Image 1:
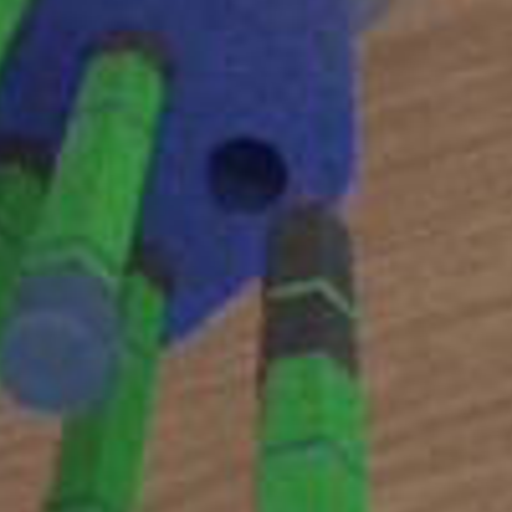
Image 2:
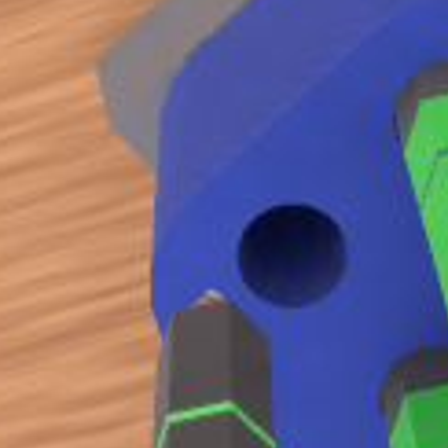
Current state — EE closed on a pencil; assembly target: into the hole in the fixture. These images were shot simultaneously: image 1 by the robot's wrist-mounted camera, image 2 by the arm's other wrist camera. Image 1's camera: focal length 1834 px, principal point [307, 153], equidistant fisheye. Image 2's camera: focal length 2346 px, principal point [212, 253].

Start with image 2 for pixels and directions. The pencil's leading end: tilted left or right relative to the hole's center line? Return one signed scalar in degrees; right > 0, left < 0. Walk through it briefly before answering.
Leading end at [212, 295]
20 mm back along its center line: [212, 384]
If it were straight, that would be at [213, 376]
The difference has a component of 1.6 px left
At about 11.53 px/mm, that's 1.6 / 11.53 = 0.1 mm
Its rear end leans asin(0.1 / 20) = 0° that way
=> 0
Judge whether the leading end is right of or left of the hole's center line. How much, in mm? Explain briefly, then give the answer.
Leading end at [212, 295], hole at [292, 256]
Gap along the axis ≈ 8.3 mm
Pushed straight in, it lands at [212, 266]
Its miss has a component of 80.4 px left
Scale that way ≈ 10.21 px/mm
Offset = 80.4 / 10.21 = 7.9 mm
=> left, 7.9 mm
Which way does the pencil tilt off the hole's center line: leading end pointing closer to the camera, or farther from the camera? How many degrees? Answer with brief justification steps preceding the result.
If it were straight, the pencil would be seen about 20° from end-on
It's seen about 23° from end-on
Its rear end leans 23 - 20 = 3° farther from the camera, so its leading end points closer to the camera
=> closer, 3°
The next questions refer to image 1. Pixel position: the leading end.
[307, 196]
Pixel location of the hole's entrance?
[245, 176]
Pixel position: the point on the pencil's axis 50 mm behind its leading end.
[307, 397]
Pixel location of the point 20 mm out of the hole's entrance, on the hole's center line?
[239, 247]
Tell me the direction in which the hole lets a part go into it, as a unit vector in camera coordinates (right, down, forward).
[0.00, -0.40, 0.92]
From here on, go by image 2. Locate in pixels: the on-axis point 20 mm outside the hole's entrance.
[300, 330]
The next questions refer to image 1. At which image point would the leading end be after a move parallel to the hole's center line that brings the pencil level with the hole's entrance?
[307, 168]
